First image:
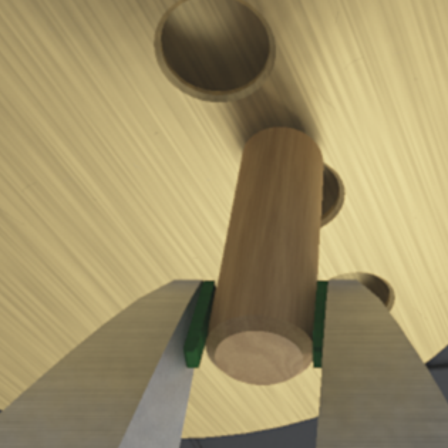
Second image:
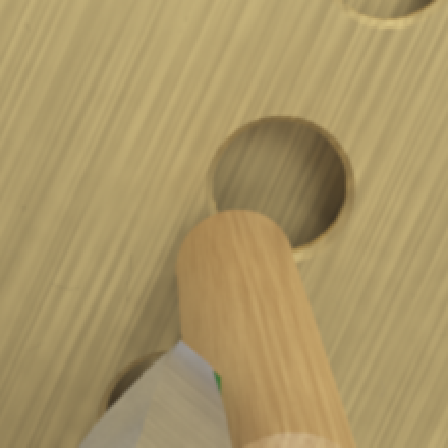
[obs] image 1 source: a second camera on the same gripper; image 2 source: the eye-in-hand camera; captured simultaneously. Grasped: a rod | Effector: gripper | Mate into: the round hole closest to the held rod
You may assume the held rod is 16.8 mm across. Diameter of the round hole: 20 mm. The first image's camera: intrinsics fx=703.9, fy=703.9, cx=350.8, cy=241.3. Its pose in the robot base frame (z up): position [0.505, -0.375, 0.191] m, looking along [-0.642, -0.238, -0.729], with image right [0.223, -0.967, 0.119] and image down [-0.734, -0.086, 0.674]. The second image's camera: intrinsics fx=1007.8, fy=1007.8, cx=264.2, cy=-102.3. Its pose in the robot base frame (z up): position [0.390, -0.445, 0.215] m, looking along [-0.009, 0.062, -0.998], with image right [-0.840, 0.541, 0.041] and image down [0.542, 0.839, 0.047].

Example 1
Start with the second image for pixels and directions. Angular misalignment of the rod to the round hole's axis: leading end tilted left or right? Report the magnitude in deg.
Left, 4.6°

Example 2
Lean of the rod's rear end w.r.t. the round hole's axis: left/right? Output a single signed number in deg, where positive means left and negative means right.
-4.6

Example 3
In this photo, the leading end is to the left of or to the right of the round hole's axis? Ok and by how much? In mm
Left, 7.7 mm

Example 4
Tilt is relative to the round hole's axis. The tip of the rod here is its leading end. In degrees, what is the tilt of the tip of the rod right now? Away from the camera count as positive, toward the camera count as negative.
-5.1°

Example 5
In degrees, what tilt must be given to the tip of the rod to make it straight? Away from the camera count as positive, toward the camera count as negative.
+5.1°

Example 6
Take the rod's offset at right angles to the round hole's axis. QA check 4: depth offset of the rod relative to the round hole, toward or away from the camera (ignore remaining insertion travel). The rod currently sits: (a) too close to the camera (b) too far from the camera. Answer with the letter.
b
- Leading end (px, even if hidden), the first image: [283, 156]
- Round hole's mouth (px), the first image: [295, 197]
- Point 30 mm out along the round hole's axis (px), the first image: [305, 296]
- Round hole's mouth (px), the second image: [280, 190]
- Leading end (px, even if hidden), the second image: [233, 259]
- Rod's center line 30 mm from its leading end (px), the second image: [259, 383]
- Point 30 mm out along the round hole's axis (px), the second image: [295, 277]
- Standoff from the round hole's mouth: 1.0 mm
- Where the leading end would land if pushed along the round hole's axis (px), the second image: [233, 257]
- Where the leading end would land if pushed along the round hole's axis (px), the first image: [283, 153]

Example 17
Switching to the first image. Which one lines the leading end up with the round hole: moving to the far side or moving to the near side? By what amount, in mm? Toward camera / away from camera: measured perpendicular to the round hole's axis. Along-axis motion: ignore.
Far side, 11.8 mm

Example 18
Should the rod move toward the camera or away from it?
away
